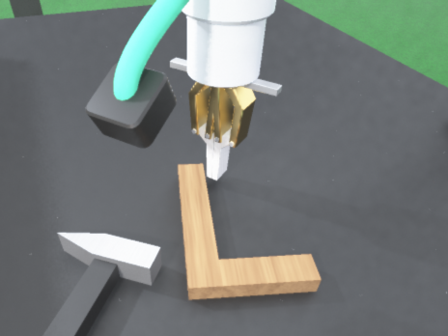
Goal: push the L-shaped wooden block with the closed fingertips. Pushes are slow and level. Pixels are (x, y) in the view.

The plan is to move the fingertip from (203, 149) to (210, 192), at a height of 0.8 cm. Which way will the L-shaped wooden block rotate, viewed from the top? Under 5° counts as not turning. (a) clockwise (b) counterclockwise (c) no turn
c
